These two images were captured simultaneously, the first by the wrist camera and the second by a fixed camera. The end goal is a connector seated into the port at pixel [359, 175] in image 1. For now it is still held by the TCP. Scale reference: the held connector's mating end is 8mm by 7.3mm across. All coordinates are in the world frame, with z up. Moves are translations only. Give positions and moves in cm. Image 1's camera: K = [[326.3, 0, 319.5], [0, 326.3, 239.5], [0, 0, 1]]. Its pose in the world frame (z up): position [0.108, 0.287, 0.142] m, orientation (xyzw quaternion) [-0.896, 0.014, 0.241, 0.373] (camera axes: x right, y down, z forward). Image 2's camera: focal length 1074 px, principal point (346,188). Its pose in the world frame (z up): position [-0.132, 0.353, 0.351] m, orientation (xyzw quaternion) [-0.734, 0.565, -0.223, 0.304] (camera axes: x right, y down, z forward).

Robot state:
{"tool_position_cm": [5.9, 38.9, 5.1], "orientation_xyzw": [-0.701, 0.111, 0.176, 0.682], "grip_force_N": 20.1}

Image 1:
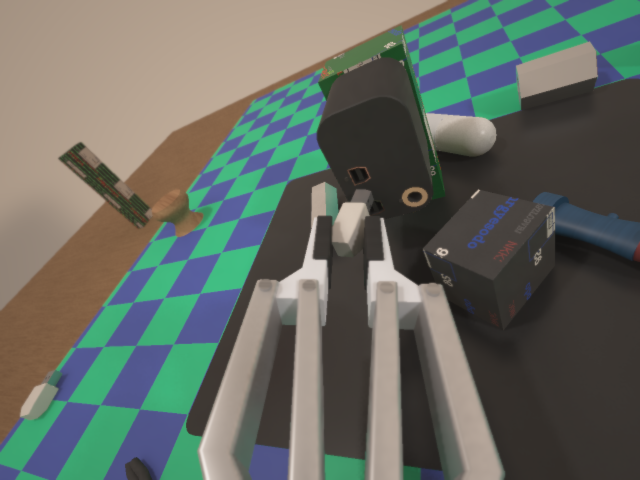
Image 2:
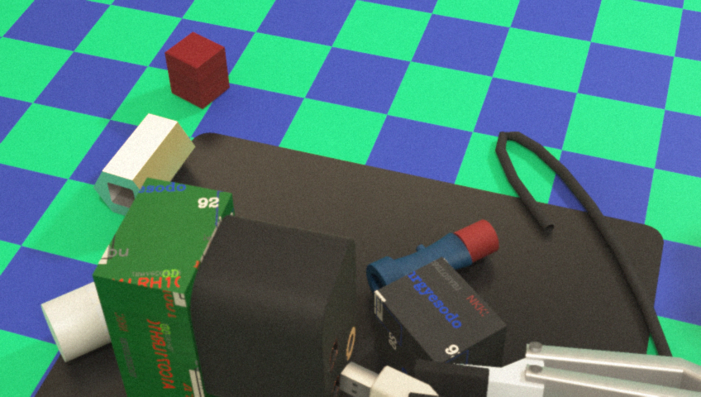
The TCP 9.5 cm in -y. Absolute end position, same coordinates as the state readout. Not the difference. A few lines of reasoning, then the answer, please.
Now at [5.9, 38.9, 5.1]
Move by [0.0, -9.5, 0.0]
x: 5.9 + 0.0 = 5.9
y: 38.9 - 9.5 = 29.4
z: 5.1 + 0.0 = 5.1
Final answer: [5.9, 29.4, 5.1]
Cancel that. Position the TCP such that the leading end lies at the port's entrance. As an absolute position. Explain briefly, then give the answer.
Now at [5.9, 38.9, 5.1]
Move by [0.0, 0.4, 0.9]
x: 5.9 + 0.0 = 5.9
y: 38.9 + 0.4 = 39.3
z: 5.1 + 0.9 = 6.0
Final answer: [5.9, 39.3, 6.0]
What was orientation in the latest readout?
[-0.701, 0.111, 0.176, 0.682]
